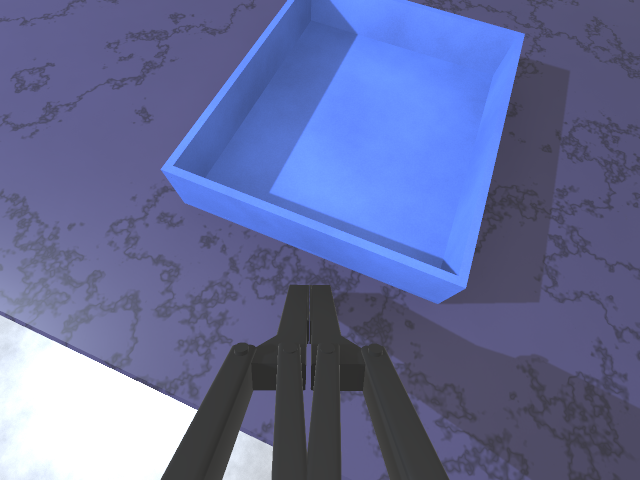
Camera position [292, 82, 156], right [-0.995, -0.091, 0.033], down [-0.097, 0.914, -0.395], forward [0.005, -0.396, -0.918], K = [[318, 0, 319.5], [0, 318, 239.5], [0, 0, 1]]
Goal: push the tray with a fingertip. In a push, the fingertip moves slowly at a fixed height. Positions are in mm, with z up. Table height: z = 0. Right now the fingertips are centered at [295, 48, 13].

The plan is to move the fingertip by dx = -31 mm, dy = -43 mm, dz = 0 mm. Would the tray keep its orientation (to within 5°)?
No.
